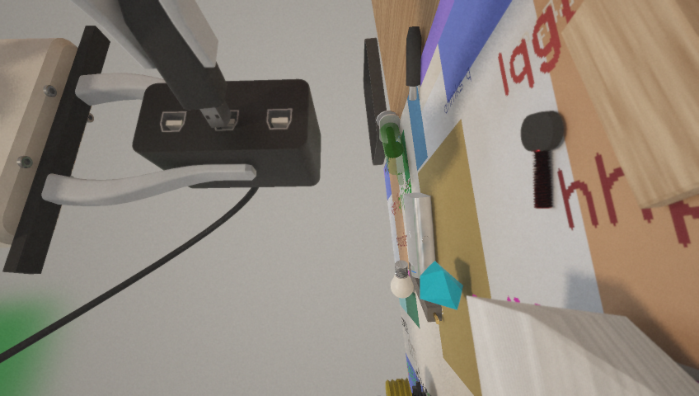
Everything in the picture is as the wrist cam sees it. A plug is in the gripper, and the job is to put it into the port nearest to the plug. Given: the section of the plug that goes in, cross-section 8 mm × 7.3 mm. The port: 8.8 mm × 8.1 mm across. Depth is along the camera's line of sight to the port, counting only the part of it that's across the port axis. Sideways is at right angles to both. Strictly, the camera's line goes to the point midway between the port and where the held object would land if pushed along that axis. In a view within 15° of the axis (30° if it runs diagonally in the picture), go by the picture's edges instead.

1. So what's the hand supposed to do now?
Tilt the plug's rear end 6° to the left and 11° toward the viewer, pivoting on its tip. Turn it 4° clockwise, as seen from its rear end. Shift the plug 2 mm to the right. Then guide it straight in.
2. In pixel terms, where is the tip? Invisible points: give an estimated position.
(220, 120)
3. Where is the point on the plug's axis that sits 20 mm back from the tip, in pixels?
(195, 77)
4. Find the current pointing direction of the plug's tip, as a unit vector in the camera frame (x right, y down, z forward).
[0.06, 0.51, 0.86]
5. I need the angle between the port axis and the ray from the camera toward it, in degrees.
39
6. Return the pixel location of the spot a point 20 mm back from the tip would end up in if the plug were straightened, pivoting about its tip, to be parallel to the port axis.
(194, 87)
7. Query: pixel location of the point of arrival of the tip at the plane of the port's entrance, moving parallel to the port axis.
(221, 122)
